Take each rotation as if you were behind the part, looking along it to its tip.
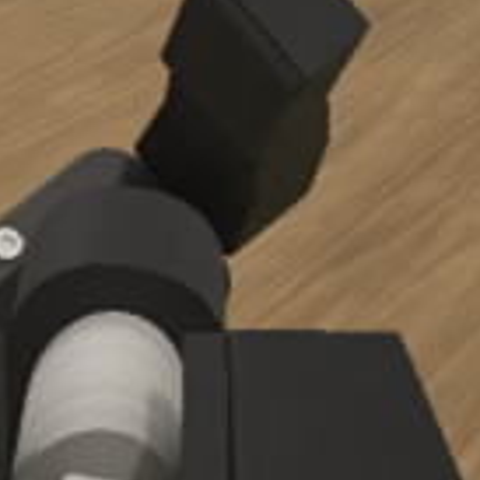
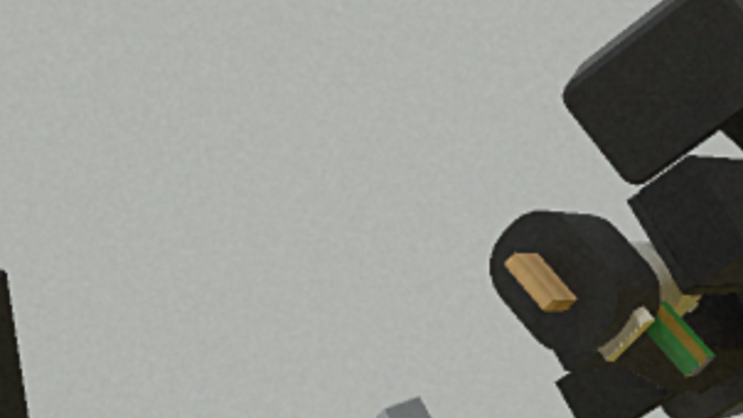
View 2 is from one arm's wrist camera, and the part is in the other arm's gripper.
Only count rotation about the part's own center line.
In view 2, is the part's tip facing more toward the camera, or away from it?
toward
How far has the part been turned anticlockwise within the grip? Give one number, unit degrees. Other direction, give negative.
-11
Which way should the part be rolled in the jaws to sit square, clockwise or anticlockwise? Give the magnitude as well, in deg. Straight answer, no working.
anticlockwise, 11°
